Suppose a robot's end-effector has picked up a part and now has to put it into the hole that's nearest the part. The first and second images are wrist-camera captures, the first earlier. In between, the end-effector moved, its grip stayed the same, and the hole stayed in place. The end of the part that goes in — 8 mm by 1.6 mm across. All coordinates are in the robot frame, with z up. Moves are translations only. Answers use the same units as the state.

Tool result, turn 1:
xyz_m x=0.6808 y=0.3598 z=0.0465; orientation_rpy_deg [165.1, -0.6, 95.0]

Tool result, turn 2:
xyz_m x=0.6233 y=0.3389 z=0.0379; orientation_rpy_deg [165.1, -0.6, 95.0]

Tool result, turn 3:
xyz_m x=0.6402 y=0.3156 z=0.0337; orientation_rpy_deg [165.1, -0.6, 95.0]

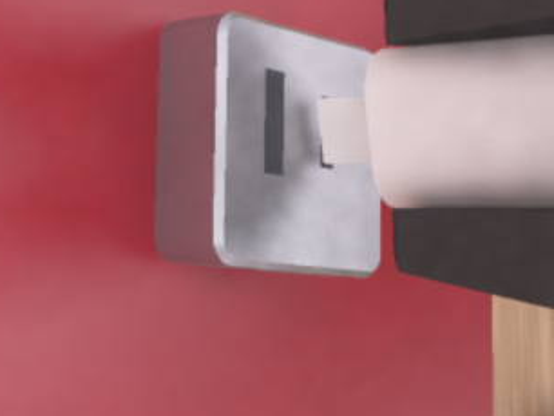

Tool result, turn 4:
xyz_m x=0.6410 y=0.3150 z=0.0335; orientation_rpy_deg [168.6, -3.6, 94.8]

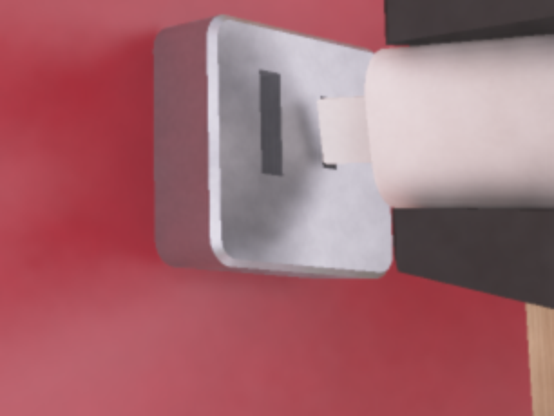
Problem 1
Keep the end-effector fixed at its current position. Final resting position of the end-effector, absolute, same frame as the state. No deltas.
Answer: x=0.6410 y=0.3150 z=0.0335

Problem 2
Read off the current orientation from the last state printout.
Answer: [168.6, -3.6, 94.8]

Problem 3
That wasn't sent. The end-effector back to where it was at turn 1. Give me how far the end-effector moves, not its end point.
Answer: x=0.0398 y=0.0448 z=0.0130
